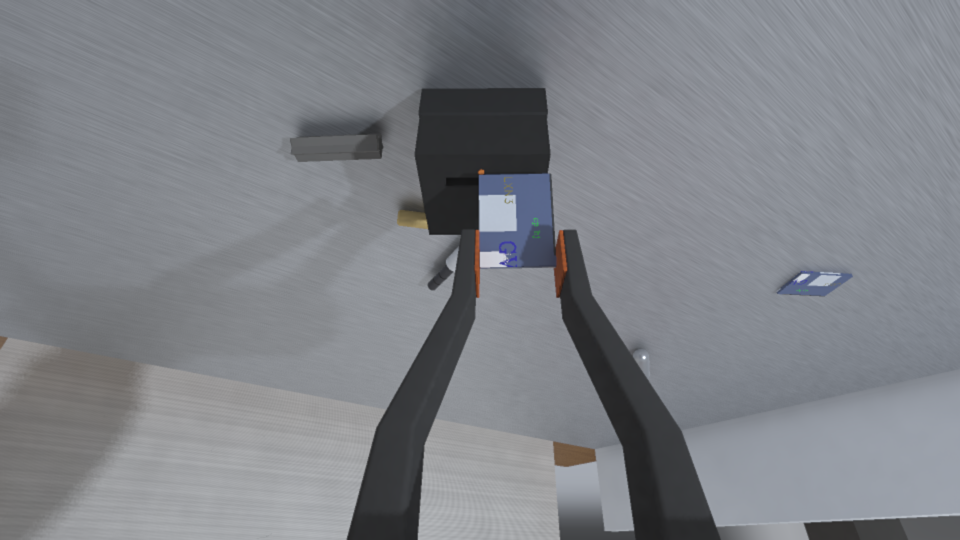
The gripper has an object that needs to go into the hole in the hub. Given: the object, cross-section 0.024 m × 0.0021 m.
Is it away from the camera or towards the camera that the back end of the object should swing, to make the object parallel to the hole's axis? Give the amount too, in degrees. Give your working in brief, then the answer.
If it were straight, the object would be seen about 45° from end-on
It's seen about 63° from end-on
Its back end leans 63 - 45 = 18° away from the camera, so its leading end points towards the camera
Answer: 18° towards
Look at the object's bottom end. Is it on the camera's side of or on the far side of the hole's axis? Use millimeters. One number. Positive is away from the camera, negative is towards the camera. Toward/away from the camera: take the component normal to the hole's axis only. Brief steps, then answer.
Leading end at [514, 175], hole at [481, 182]
Gap along the axis ≈ 4.4 mm
Pushed straight in, it lands at [514, 166]
Its miss has a component of 15.8 px towards the camera
Scale that way ≈ 2.1 px/mm
Offset = 15.8 / 2.1 = 7.5 mm
Answer: -7.5
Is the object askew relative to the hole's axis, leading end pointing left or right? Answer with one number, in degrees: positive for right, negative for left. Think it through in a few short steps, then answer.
Leading end at [514, 175]
30 mm back along its center line: [517, 261]
If it were straight, that would be at [517, 248]
The difference has a component of 1.1 px right
At about 3.27 px/mm, that's 1.1 / 3.27 = 0.3 mm
Its back end leans asin(0.3 / 30) = 1° that way, so its leading end points left
Answer: -1
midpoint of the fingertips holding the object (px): [517, 245]
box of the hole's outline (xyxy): [444, 178, 518, 186]
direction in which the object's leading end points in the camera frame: [-0.01, -0.96, 0.27]
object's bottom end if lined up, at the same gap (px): [481, 191]
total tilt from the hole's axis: 18°
